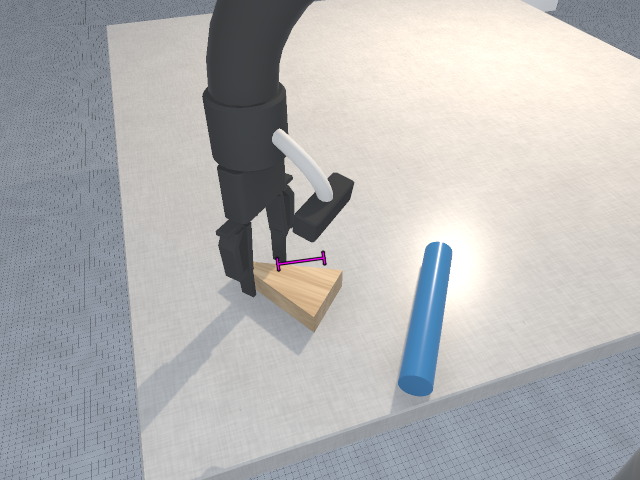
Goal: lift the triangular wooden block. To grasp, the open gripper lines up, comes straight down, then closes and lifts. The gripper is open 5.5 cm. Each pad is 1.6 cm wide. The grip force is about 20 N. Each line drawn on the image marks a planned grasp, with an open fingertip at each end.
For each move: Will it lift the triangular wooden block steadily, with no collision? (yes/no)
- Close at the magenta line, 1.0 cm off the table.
no
